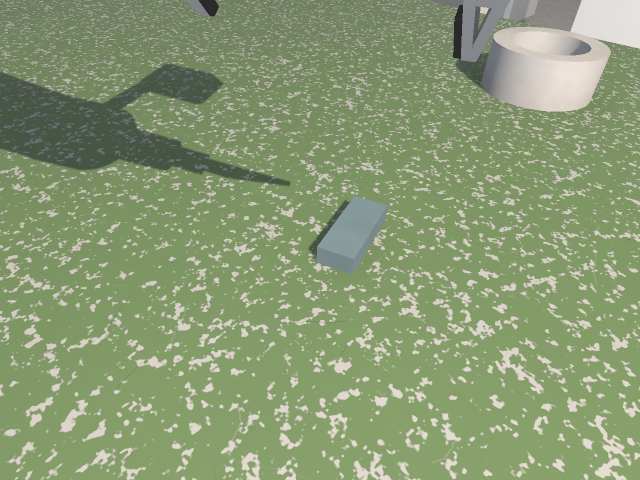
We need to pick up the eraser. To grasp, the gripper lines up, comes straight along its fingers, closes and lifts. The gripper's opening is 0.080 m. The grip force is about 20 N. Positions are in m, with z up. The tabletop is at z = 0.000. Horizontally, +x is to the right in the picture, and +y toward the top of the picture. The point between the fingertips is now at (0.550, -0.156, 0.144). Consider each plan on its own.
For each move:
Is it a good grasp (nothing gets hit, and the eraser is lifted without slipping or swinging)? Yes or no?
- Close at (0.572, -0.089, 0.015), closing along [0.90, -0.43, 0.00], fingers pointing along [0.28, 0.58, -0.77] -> No
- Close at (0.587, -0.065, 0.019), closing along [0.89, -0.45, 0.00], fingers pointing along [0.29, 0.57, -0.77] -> No
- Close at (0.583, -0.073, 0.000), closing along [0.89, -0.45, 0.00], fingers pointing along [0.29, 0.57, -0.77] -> No
